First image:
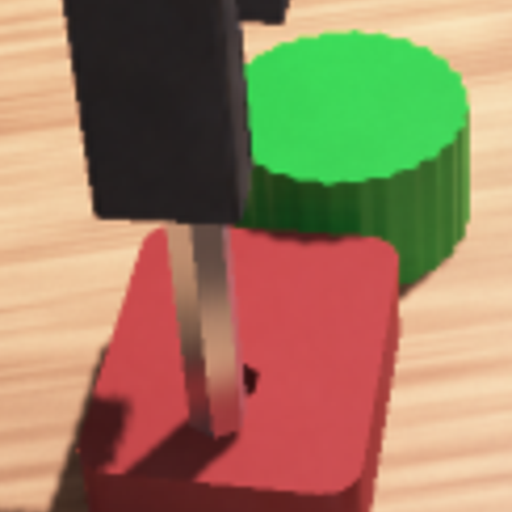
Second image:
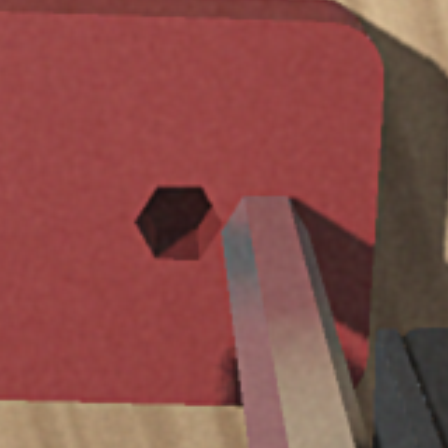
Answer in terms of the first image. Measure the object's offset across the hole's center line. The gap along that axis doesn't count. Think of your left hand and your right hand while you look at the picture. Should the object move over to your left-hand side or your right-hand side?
It should move over to the right-hand side.
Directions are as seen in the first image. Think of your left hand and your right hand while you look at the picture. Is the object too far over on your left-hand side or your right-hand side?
It's too far over on the left-hand side.
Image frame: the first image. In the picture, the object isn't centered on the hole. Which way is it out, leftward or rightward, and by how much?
Leftward, 2.5 mm
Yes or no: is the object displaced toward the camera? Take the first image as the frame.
Yes
